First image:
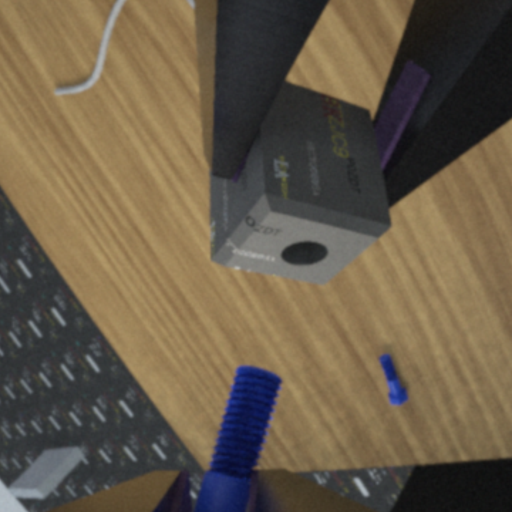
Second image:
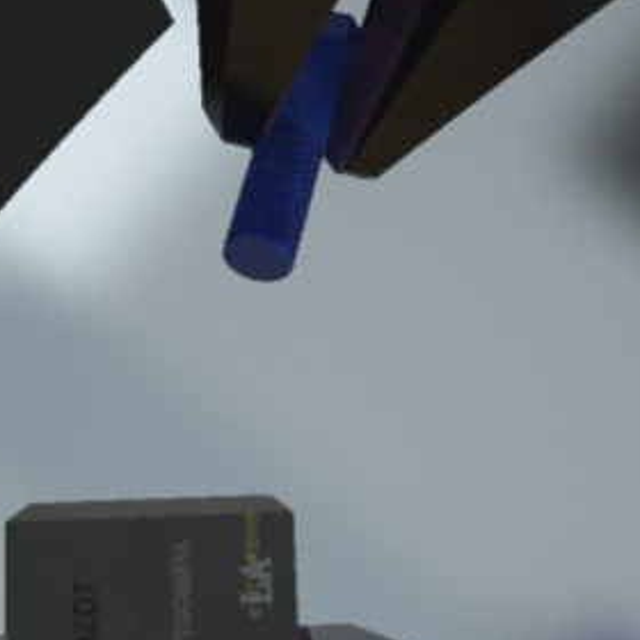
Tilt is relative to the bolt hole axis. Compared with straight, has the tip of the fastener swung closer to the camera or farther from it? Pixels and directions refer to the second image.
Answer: closer
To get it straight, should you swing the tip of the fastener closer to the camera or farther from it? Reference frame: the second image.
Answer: farther
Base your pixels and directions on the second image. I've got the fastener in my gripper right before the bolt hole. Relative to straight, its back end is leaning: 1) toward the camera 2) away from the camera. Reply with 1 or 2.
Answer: 2
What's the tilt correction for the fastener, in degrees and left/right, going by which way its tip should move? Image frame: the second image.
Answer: 15° right
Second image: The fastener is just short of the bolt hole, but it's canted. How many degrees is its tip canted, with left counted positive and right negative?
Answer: +15°
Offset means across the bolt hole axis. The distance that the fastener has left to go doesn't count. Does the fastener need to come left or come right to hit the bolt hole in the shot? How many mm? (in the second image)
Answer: Left, 11.9 mm
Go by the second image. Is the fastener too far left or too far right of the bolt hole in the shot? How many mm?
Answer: Right, 11.9 mm
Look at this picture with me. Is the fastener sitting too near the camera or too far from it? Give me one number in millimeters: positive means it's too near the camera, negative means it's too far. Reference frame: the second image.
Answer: +2.9 mm
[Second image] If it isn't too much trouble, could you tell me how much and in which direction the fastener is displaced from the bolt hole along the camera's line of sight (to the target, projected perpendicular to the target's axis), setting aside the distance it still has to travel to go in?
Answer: 2.9 mm toward the camera
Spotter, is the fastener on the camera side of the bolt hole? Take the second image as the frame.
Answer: Yes
